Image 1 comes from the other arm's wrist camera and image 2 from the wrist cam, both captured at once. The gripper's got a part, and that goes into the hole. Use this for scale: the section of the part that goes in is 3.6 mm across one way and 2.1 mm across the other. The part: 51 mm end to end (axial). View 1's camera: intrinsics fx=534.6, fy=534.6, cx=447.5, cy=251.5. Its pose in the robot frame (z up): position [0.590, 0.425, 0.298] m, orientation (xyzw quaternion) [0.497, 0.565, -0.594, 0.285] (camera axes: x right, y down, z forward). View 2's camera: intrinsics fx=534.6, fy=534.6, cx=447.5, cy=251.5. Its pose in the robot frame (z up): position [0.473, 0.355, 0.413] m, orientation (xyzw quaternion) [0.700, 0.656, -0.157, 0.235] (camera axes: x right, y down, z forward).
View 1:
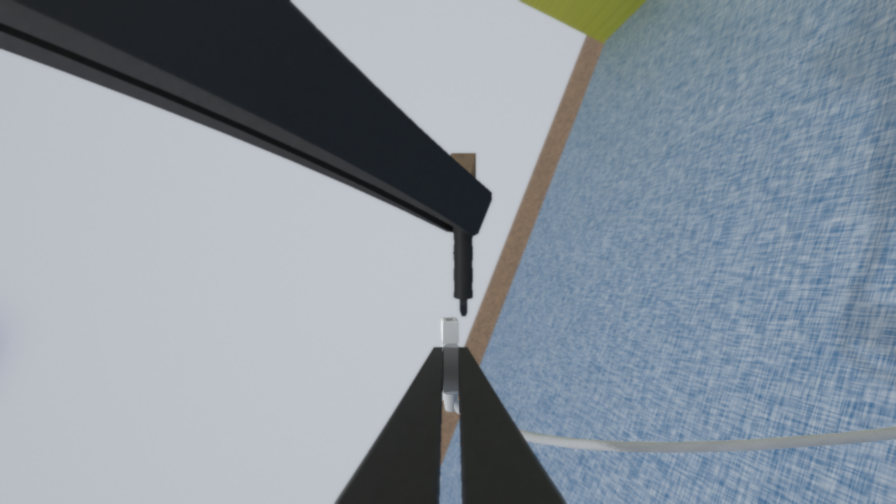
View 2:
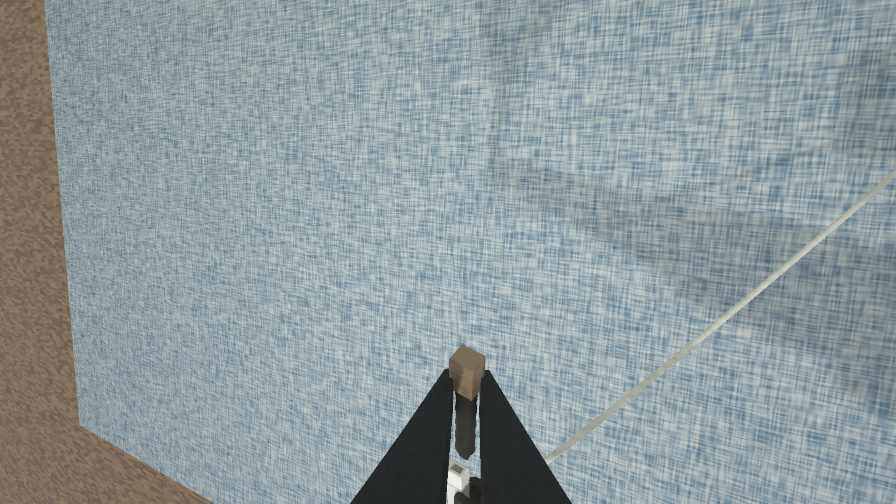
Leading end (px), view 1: (463, 315)
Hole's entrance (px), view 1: (449, 319)
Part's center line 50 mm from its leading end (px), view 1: (462, 156)
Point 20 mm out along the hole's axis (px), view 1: (449, 257)
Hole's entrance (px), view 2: (457, 468)
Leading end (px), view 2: (464, 457)
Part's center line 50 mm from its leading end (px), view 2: (467, 359)
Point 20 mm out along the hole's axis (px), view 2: (455, 432)
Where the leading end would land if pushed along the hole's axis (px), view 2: (464, 459)
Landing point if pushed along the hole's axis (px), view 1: (463, 319)
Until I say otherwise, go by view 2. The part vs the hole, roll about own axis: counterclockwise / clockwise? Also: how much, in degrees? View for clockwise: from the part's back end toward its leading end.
Clockwise, 1 degree
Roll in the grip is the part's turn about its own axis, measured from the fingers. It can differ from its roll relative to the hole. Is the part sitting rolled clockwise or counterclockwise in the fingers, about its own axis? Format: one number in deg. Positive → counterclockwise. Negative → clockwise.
-32
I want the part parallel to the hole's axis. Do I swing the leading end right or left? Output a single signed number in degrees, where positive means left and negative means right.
-2
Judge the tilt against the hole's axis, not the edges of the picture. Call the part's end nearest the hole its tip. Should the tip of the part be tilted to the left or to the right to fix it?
The tip should be tilted to the right.
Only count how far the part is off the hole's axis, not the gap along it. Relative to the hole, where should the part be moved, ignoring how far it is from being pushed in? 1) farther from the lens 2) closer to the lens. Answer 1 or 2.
2
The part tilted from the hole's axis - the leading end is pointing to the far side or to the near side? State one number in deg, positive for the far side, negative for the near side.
2
